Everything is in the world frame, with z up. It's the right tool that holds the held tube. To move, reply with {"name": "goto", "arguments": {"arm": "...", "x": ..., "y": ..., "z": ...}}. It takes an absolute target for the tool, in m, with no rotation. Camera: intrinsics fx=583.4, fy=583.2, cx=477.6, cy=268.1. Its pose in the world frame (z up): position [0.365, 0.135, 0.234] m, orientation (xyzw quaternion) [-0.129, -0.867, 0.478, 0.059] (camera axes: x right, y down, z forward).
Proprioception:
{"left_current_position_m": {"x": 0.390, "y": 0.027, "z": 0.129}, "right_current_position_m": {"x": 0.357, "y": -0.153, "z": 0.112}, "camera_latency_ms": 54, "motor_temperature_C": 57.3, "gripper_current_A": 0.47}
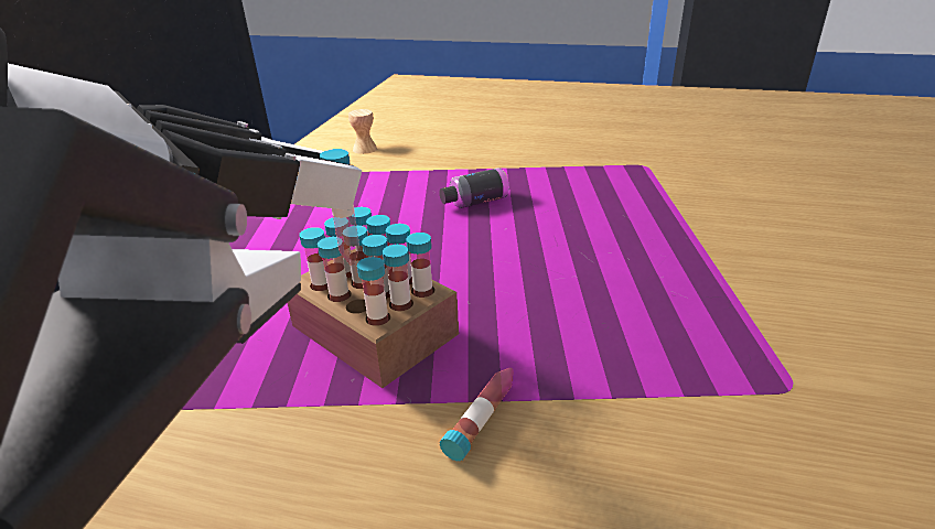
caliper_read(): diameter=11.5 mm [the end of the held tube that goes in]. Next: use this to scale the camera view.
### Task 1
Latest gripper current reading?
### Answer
0.47 A
